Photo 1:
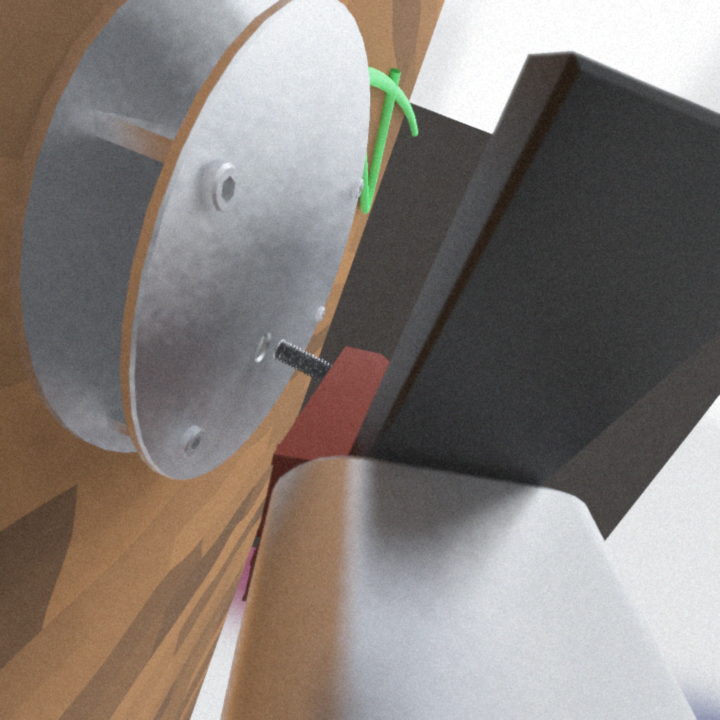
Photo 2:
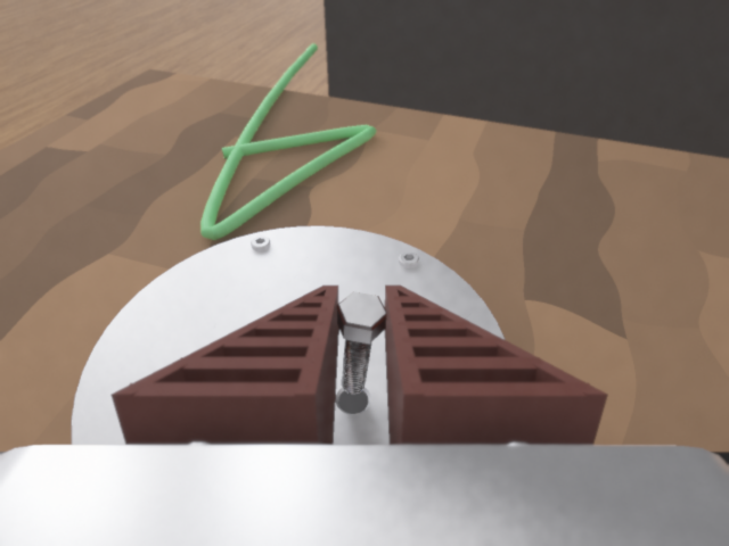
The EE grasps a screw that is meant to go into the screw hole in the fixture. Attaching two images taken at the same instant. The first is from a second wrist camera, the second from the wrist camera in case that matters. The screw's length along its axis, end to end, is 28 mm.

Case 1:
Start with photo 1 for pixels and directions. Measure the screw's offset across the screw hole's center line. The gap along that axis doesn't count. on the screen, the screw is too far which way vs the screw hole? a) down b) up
b

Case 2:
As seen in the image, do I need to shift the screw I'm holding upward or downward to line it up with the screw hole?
downward

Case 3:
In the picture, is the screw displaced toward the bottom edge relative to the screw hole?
No

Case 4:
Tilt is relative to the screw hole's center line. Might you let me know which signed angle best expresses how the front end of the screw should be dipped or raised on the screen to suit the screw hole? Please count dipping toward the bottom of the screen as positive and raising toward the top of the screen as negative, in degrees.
+5°

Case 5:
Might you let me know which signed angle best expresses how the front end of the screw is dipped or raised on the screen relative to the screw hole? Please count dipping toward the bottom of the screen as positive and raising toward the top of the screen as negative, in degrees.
-5°

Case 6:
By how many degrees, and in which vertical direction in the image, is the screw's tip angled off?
5° up

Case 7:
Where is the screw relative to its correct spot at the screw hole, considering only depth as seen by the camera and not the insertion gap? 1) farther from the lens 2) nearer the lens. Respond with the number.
1
